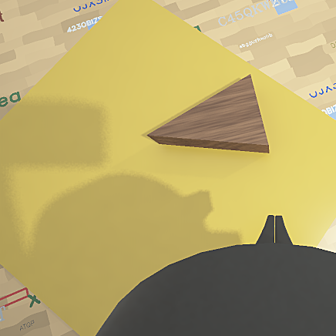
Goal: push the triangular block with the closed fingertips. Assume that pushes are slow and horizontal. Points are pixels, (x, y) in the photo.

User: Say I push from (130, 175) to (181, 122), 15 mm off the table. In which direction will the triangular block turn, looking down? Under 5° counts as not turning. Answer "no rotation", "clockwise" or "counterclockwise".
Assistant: clockwise
